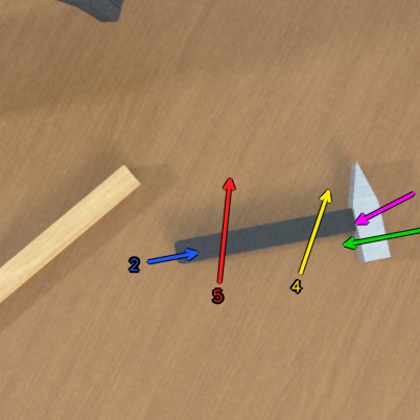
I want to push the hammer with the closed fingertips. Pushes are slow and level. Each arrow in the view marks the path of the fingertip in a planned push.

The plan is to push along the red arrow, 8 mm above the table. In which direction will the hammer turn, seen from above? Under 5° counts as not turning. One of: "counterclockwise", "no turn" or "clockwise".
clockwise
